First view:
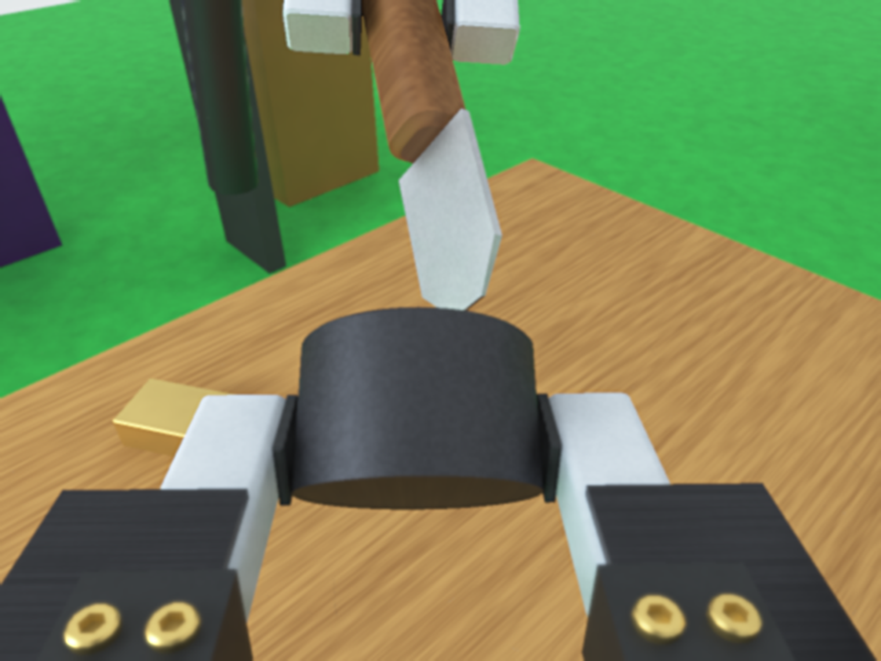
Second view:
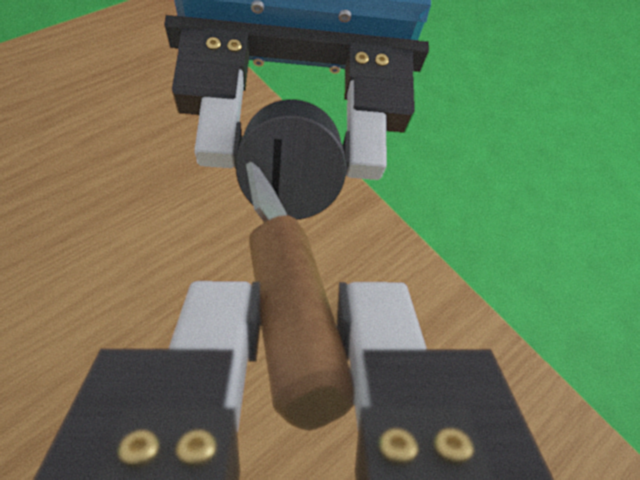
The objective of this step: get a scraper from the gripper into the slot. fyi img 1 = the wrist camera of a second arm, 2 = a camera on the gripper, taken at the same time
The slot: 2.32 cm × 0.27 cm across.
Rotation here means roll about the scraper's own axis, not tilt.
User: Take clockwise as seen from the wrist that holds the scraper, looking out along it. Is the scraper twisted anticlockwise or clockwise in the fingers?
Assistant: anticlockwise

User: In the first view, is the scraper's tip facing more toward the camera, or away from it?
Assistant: toward

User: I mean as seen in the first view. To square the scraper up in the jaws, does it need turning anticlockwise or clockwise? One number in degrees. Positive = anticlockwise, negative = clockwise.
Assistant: +29

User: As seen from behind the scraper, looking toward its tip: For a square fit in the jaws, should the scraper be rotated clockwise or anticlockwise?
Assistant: clockwise

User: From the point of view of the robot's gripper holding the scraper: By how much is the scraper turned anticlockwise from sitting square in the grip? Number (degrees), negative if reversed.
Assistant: +29
